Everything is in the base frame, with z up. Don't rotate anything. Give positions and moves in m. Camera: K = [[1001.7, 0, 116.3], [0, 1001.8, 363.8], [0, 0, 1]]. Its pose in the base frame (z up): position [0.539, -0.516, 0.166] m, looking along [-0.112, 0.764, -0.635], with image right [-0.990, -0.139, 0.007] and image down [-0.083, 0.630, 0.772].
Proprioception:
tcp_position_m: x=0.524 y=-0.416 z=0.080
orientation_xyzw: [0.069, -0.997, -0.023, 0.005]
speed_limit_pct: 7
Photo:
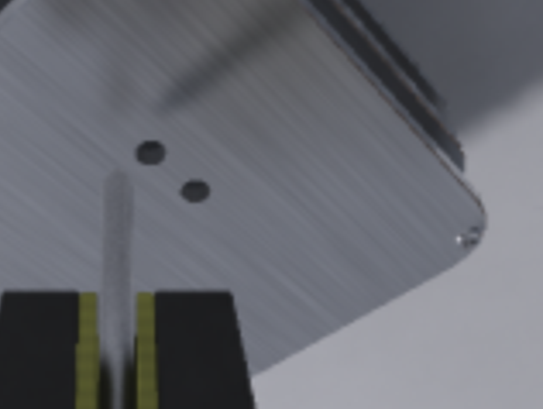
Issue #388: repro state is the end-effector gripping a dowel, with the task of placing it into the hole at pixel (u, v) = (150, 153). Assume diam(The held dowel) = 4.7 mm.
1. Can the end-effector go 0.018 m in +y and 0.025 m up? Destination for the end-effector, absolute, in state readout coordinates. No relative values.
x=0.524 y=-0.398 z=0.105

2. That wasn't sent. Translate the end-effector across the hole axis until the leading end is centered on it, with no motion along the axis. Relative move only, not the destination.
x=-0.006 y=0.001 z=0.000
